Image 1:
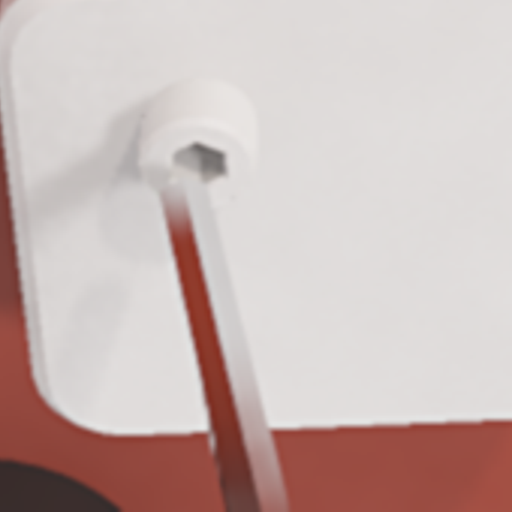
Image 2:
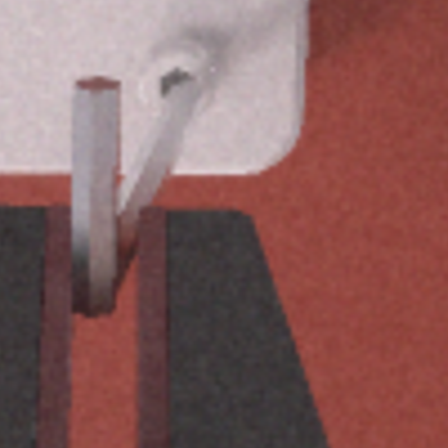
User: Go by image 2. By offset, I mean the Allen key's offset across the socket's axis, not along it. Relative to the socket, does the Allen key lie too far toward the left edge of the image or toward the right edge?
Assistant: It lies too far toward the right edge.
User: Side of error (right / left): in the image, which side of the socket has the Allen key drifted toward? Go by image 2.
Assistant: Right
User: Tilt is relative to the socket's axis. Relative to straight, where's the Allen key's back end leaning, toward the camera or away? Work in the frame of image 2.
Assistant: It's leaning toward the camera.
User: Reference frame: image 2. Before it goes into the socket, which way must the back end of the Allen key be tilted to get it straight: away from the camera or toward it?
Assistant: The back end must be tilted 2° away from the camera.
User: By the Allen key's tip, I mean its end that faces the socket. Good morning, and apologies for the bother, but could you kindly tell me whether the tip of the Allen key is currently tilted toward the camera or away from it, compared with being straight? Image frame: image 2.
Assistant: Away
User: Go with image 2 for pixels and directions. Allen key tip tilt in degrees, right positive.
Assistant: 11
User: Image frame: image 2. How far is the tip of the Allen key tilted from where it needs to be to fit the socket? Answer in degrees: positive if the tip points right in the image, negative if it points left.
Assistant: +11°
